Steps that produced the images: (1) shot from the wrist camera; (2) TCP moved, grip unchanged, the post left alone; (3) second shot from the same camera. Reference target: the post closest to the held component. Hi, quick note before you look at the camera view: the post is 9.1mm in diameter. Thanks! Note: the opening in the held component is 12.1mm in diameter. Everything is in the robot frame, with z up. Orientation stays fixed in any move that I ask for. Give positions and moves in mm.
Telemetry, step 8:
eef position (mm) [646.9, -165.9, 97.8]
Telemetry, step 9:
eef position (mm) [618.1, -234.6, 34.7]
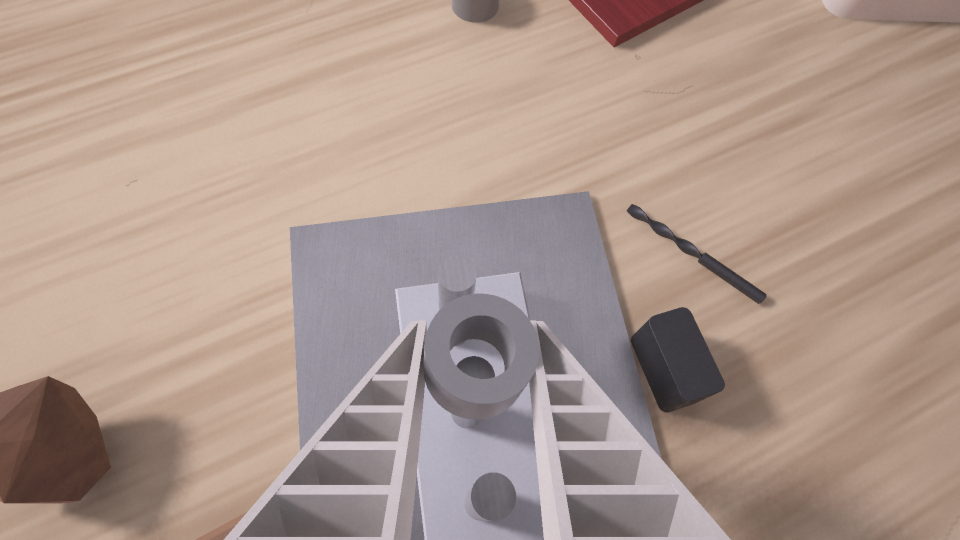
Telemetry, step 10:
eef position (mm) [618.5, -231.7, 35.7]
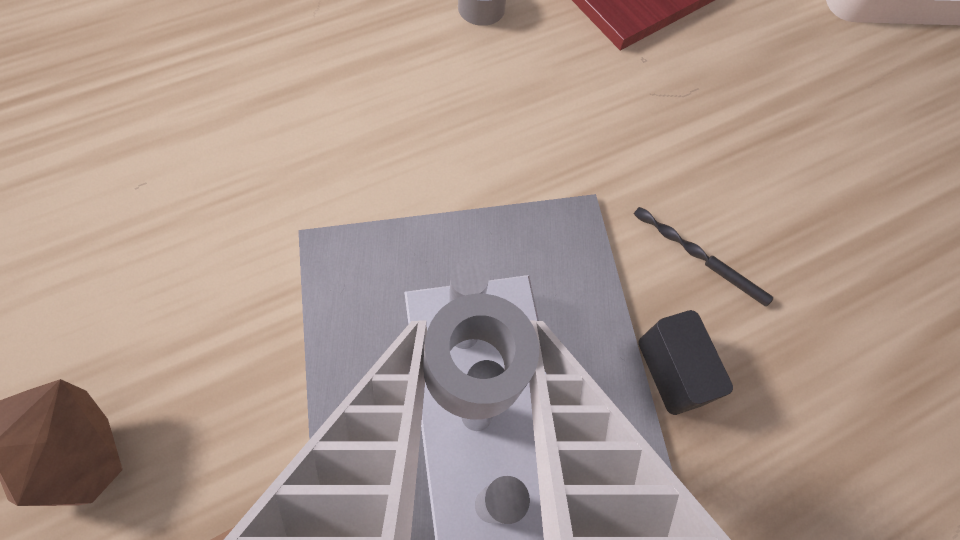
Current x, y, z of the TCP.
[618.5, -231.7, 35.7]

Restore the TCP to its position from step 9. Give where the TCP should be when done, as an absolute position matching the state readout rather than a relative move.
[618.1, -234.6, 34.7]

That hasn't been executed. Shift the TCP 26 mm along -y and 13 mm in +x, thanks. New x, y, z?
[631.5, -257.7, 35.7]
